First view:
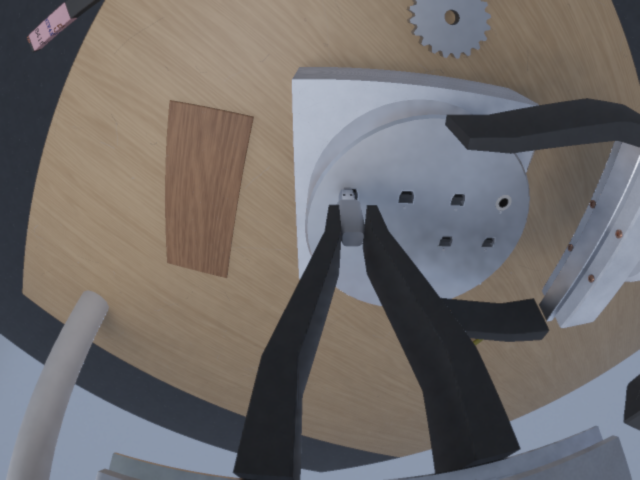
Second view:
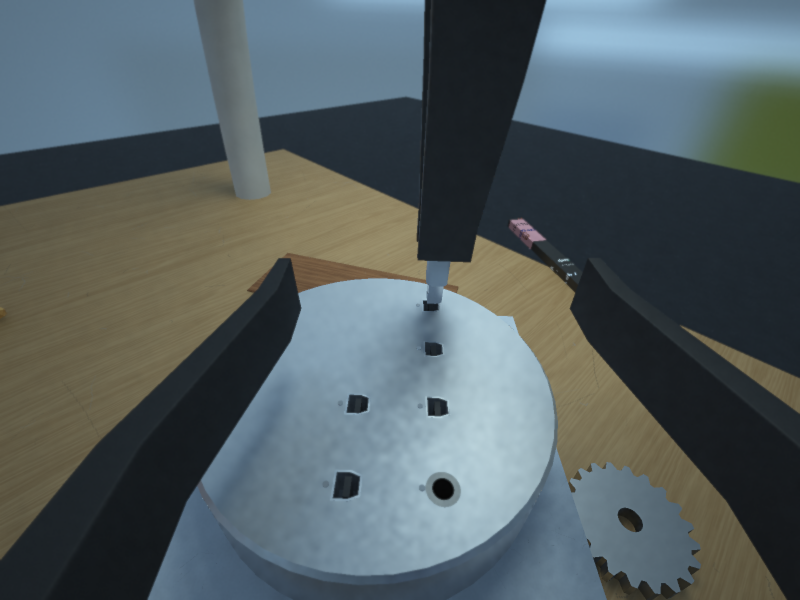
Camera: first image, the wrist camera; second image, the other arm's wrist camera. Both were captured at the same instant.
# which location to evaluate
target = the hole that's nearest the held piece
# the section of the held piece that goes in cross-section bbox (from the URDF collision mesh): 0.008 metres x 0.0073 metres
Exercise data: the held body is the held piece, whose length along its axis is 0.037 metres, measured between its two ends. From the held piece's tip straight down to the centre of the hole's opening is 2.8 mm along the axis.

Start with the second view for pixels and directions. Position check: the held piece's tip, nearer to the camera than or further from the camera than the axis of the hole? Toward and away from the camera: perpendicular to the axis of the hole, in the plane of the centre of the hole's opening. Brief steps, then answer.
The second view: tip at (433, 299), hole at (430, 305)
The first view: tip at (346, 195), hole at (350, 195)
Let g be the gap along the axis, d the offset away from the second view's camera, and s the offset to the right in the second view
s ≈ 1.2 mm
In the second view it looks 3.6 mm out along the axis: 0.79 g + 0.62 d = 3.6
In the first view it looks -2.0 mm across the axis (right is positive): -0.97 d + 0.26 s = -2.0
Solving: g = 2.7 mm, d = 2.4 mm
Answer: Further
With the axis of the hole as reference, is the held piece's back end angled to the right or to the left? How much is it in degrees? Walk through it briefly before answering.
Tip at (433, 299)
20 mm back along its center line: (438, 266)
If it were straight, that would be at (437, 265)
The difference has a component of 0.6 px to the right
At about 2.11 px/mm, that's 0.6 / 2.11 = 0.3 mm
Its back end leans asin(0.3 / 20) = 1° that way, so its tip points to the left
Answer: 1 deg right
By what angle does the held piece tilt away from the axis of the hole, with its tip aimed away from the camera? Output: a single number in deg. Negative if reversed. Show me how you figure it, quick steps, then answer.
Tip at (433, 299)
20 mm back along its center line: (438, 266)
If it were straight, that would be at (437, 265)
The difference has a component of 0.6 px nearer to the camera
At about 1.12 px/mm, that's 0.6 / 1.12 = 0.5 mm
Its back end leans asin(0.5 / 20) = 1° that way, so its tip points further from the camera
Answer: 1
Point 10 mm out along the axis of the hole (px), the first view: (351, 205)
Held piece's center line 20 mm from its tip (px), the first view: (349, 217)
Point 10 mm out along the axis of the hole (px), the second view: (432, 290)
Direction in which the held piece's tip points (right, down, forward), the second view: [-0.04, 0.78, 0.63]
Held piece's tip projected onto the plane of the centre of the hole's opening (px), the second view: (433, 303)
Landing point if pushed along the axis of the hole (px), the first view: (346, 192)
